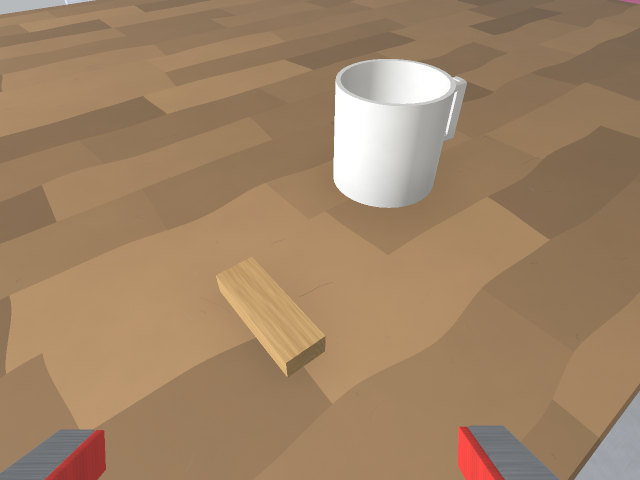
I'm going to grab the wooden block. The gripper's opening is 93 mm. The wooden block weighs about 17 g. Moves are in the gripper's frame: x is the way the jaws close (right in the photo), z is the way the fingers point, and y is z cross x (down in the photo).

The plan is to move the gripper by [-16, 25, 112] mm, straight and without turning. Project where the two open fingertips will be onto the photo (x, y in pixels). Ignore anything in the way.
[187, 374] and [357, 372]

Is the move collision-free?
No.

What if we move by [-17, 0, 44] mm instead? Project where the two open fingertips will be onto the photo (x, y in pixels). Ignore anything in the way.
[121, 381] and [370, 379]

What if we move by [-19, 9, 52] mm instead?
[128, 395] and [364, 392]

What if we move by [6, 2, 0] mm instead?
[128, 457] and [478, 454]

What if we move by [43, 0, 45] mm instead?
[284, 378] and [531, 376]
